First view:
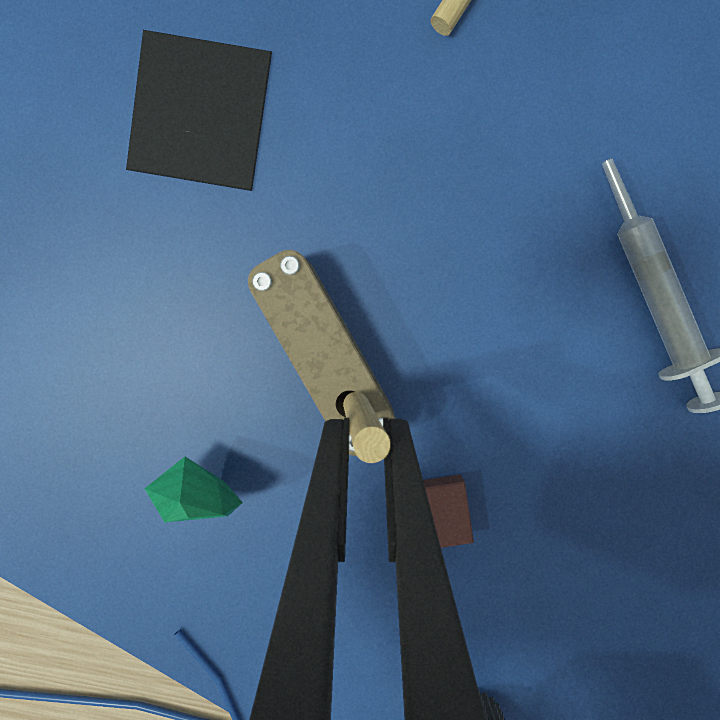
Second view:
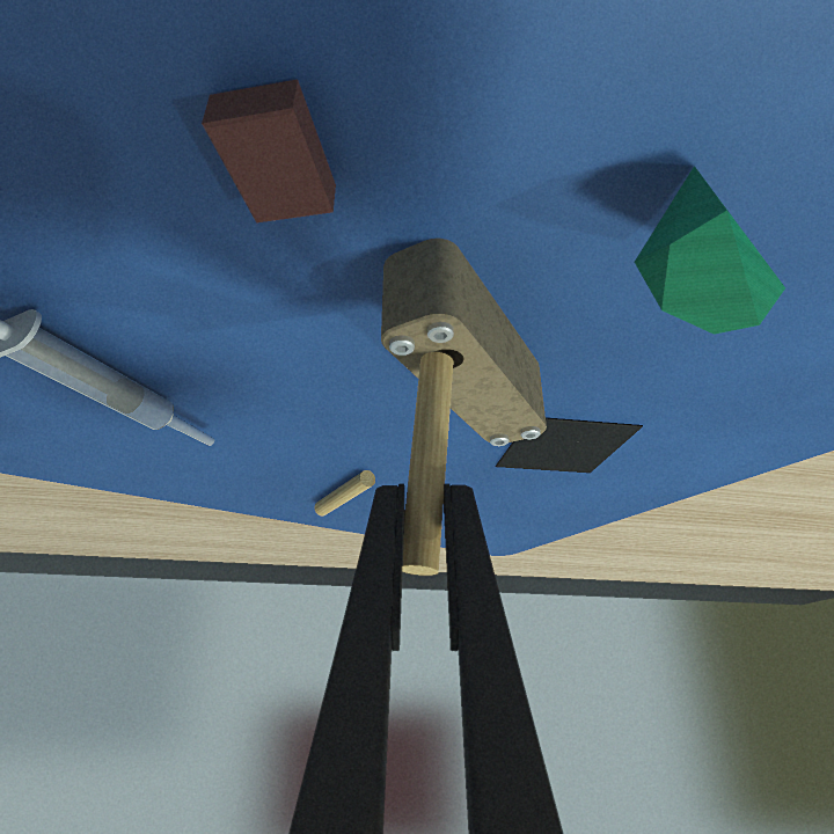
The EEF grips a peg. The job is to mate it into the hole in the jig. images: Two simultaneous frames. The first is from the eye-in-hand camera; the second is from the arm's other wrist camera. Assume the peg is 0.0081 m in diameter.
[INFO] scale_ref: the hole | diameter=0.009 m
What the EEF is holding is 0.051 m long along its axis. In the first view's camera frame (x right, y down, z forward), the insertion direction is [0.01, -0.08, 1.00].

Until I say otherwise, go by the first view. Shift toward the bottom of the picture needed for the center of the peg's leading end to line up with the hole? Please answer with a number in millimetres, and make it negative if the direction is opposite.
0
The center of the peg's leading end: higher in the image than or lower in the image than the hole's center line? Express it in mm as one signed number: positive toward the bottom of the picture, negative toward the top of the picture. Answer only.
0
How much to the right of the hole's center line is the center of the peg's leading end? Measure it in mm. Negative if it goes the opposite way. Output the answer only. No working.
2
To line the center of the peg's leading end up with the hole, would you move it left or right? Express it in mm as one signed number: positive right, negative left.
-2
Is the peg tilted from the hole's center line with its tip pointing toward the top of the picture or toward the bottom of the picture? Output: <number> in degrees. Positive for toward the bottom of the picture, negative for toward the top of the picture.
0
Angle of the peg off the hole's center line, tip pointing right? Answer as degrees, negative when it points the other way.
-5
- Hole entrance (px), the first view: [349, 404]
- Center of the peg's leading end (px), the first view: [355, 404]
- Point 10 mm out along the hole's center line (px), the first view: [348, 409]
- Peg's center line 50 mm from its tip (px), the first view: [371, 443]
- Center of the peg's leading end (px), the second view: [436, 361]
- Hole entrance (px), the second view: [445, 359]
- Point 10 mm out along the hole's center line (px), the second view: [446, 394]
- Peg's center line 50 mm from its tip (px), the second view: [419, 565]
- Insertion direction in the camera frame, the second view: [0.00, -0.88, 0.47]
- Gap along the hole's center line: 1 mm
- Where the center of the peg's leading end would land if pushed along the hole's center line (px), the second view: [436, 359]
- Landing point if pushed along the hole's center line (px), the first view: [356, 404]
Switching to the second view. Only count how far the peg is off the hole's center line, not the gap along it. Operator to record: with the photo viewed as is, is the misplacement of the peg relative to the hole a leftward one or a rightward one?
Leftward
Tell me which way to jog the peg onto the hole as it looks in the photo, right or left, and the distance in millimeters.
Right, 2 millimeters
